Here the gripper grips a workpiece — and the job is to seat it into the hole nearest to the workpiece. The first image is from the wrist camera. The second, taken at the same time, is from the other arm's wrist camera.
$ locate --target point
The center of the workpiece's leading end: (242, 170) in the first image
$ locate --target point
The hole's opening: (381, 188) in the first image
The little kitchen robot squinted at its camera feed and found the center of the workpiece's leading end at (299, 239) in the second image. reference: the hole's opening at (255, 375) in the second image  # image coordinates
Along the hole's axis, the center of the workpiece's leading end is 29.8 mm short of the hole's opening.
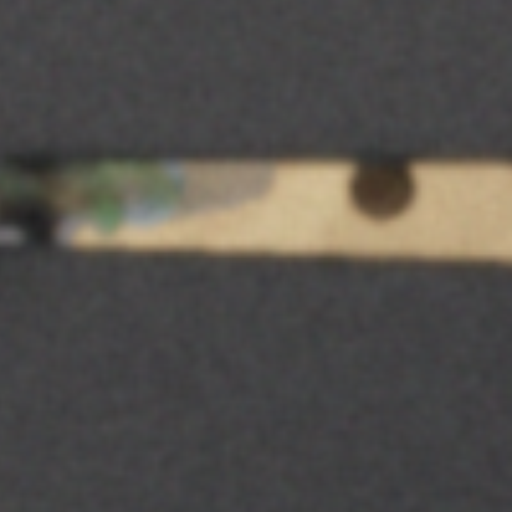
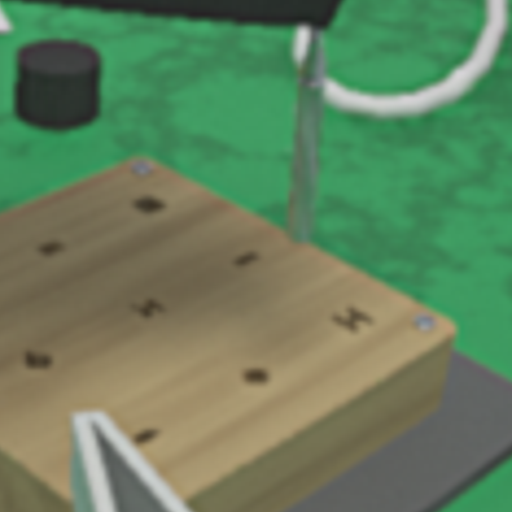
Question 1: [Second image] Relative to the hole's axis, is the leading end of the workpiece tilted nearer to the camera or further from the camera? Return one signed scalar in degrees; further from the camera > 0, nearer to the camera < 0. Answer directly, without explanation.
-2.6
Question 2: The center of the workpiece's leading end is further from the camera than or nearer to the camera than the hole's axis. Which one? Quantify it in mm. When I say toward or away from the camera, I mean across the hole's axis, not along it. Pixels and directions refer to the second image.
Nearer, 0.6 mm
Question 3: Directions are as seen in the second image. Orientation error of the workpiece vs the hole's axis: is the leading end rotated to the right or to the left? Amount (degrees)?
Right, 1.8 deg
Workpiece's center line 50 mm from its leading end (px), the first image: (25, 201)
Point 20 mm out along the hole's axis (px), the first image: (338, 185)
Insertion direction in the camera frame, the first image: [0.40, 0.03, 0.92]
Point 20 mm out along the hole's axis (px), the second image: (267, 282)
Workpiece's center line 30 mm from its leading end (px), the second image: (312, 76)
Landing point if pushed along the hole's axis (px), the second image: (280, 379)
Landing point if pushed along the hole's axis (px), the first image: (323, 178)
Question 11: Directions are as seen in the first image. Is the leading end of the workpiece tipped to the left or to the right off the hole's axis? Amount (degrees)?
Left, 1.7 deg
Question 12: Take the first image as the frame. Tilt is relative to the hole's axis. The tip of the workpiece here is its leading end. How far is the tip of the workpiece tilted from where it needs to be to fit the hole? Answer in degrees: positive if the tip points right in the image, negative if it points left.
-1.7°
